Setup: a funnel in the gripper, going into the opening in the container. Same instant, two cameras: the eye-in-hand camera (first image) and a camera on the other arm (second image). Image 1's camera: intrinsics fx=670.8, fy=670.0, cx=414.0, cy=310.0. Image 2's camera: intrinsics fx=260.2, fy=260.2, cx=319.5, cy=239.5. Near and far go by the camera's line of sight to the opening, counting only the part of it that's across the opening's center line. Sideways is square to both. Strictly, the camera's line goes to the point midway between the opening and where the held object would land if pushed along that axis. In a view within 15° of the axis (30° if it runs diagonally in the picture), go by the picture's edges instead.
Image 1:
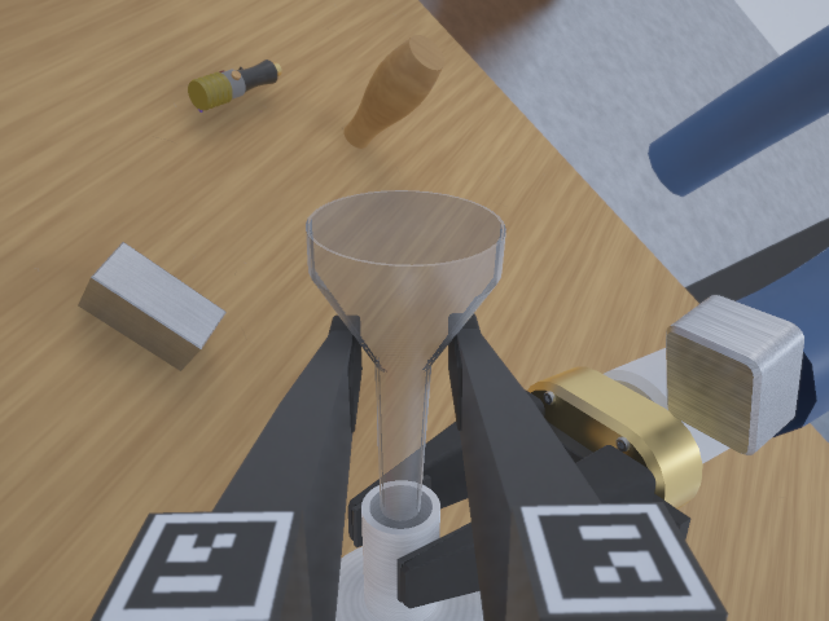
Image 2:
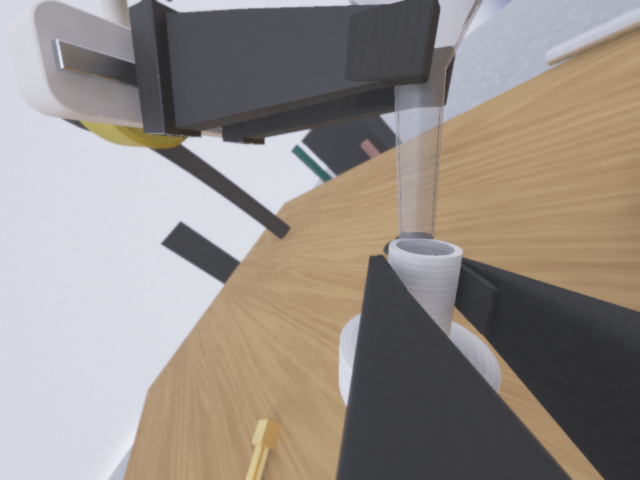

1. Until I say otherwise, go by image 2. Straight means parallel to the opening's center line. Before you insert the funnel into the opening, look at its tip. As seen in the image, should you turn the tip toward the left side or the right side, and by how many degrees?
The left side, 4 degrees
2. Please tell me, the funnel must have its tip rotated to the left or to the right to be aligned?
To the left.
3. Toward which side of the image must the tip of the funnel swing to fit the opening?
Left
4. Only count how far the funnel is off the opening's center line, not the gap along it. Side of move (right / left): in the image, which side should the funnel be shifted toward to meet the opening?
Right
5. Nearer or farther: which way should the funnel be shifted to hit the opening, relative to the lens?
Nearer
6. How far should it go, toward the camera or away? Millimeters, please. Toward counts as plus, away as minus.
+1 mm
